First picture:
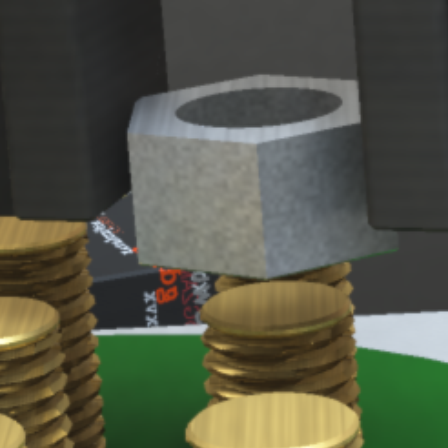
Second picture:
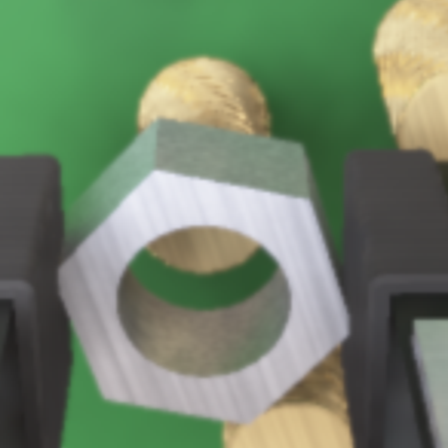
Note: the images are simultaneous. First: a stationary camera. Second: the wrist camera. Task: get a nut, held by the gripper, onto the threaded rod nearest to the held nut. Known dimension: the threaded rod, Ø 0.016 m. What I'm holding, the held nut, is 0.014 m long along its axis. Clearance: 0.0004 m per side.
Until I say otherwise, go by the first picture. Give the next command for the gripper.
It's lined up and straight, so slide it straight on.

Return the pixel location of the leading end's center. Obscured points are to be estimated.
(268, 237)

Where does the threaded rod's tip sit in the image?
(275, 302)

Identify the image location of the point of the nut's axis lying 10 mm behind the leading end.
(261, 141)

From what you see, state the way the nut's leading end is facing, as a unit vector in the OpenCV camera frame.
[0.09, 0.98, 0.15]

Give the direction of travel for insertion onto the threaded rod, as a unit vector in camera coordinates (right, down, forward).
[0.09, 0.98, 0.15]

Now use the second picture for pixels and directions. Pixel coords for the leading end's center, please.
(204, 240)

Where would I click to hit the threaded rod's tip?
(202, 211)

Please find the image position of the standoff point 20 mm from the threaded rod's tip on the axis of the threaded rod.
(202, 301)

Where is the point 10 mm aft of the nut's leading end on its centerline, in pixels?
(203, 285)

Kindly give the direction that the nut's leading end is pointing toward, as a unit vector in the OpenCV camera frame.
[0.00, -0.45, 0.89]

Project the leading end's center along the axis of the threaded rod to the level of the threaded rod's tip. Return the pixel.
(204, 211)

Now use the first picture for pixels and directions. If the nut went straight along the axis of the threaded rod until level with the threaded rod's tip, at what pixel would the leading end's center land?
(273, 302)
